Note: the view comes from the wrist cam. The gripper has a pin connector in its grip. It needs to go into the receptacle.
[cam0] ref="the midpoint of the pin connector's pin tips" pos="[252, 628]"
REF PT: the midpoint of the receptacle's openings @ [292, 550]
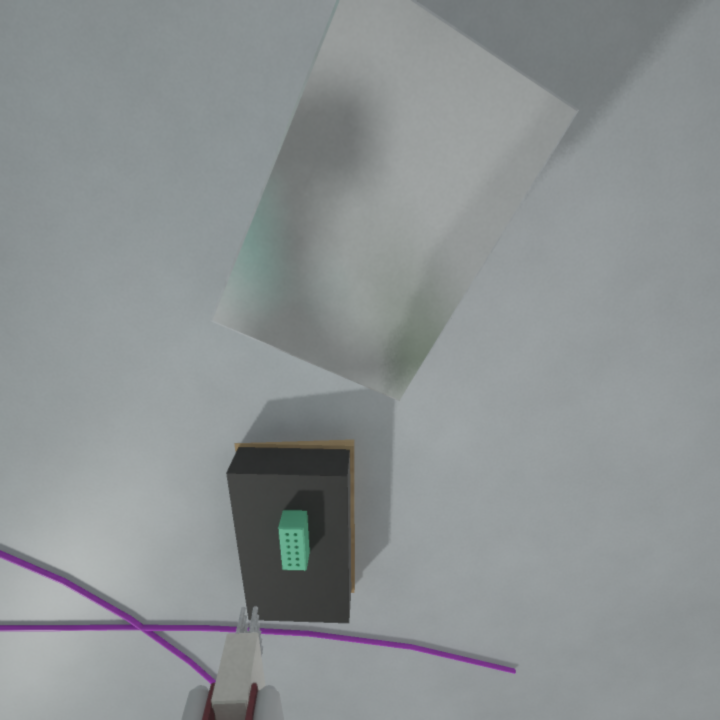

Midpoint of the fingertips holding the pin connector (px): [239, 701]
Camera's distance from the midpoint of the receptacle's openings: 15.3 cm
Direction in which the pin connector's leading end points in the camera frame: [-0.04, -0.42, 0.91]
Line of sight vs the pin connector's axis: 56 degrees
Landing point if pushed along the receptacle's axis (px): [284, 505]
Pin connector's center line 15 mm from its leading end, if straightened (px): [232, 704]

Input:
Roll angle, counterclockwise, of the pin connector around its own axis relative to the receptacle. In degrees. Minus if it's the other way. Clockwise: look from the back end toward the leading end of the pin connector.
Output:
0

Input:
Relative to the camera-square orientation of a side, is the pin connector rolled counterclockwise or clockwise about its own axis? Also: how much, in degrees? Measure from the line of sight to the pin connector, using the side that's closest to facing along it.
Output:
Counterclockwise, 12 degrees

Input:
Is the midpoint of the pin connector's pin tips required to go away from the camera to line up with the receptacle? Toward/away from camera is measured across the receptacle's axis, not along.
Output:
Yes

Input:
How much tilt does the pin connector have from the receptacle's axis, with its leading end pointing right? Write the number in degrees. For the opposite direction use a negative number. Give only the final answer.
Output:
-4

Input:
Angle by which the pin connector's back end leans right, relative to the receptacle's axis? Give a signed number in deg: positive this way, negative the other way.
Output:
4

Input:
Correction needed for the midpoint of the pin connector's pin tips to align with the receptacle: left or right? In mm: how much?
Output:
Right, 5.4 mm

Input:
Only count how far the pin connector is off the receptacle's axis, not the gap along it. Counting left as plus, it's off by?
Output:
5.4 mm
